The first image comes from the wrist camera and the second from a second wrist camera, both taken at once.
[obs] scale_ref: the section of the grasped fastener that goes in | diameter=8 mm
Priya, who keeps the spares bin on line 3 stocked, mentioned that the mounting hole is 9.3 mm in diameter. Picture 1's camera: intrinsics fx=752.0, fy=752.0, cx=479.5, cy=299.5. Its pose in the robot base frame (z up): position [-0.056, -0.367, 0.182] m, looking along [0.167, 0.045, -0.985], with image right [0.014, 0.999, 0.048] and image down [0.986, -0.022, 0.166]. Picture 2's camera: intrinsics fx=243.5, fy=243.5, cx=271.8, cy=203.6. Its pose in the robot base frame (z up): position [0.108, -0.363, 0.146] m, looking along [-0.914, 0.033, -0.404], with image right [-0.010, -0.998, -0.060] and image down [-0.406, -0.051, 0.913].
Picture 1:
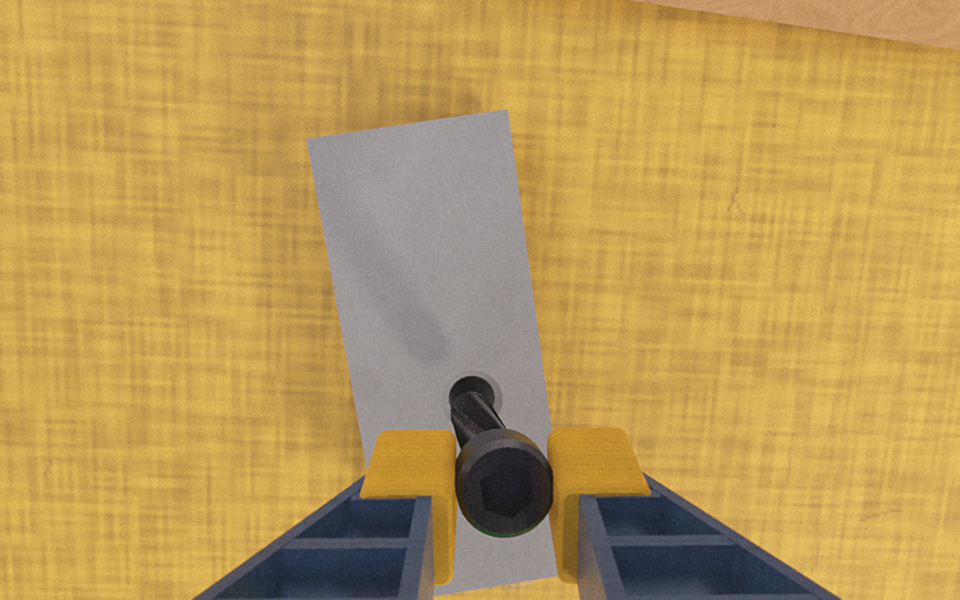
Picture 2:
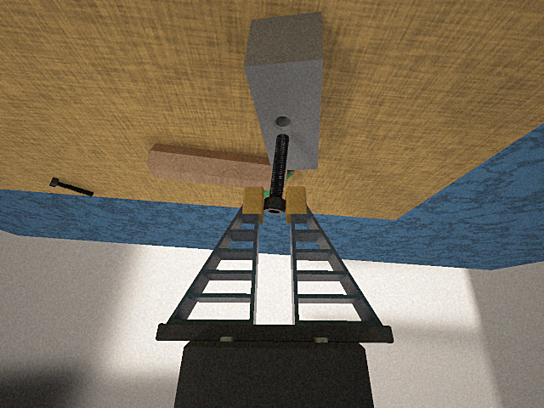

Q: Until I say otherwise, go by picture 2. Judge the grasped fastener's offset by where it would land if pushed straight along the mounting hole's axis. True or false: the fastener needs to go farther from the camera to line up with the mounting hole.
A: False
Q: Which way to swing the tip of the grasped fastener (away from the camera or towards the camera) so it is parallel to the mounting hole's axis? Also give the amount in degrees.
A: away, 6 degrees
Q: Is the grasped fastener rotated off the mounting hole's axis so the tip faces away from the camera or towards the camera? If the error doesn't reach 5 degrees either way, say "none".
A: towards
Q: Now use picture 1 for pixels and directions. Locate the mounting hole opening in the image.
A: (471, 400)
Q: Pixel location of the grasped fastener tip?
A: (470, 411)
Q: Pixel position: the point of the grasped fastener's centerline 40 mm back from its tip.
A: (498, 472)
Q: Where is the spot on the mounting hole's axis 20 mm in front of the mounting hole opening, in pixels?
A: (476, 434)
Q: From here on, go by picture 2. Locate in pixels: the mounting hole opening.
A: (282, 123)
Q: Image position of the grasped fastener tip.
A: (283, 137)
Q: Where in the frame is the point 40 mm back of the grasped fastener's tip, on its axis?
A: (275, 198)
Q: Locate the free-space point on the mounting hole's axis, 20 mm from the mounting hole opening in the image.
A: (281, 149)
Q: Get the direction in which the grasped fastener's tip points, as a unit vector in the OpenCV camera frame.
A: [0.12, -0.95, 0.30]
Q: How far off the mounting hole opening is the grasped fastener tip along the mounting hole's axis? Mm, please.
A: 9.9 mm
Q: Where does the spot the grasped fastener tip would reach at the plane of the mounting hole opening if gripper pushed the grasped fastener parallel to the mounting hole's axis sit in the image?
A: (283, 124)
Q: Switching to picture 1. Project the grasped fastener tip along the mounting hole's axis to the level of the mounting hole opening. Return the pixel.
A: (469, 396)
